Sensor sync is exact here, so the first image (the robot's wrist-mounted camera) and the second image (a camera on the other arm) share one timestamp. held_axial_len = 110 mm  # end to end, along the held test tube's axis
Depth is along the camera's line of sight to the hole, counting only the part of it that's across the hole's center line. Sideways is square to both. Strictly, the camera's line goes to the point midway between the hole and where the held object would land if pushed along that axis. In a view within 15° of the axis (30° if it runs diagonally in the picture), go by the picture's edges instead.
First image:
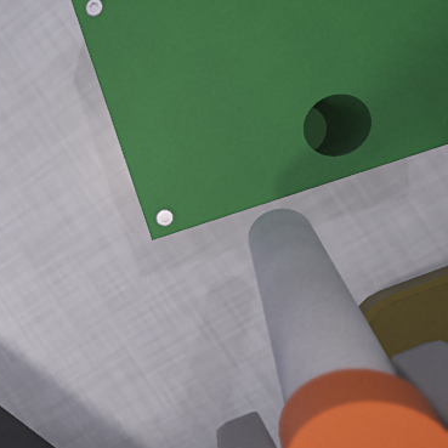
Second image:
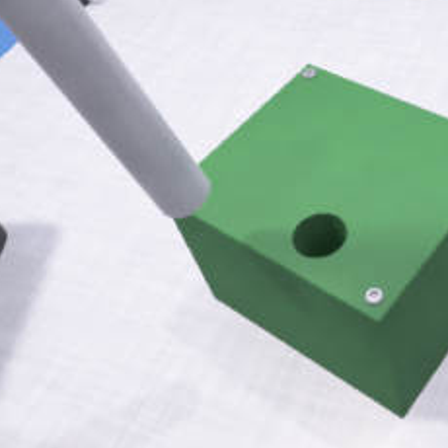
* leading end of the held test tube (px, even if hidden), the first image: (279, 236)
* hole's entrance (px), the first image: (337, 125)
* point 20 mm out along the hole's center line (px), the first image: (358, 122)
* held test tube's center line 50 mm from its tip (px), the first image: (304, 301)
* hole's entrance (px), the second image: (319, 235)
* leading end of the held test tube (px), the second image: (186, 197)
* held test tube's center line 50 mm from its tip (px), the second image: (84, 66)
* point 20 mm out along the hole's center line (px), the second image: (306, 191)
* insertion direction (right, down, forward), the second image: [0.12, 0.70, 0.71]
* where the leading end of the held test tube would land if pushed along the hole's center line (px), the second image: (212, 249)
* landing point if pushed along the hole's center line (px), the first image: (264, 227)

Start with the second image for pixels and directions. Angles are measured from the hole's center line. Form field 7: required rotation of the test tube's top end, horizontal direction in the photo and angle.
Right, 8.9°

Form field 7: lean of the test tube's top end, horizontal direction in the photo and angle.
Left, 8.9°

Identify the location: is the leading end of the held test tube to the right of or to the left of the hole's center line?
left

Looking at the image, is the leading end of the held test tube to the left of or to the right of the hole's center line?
left
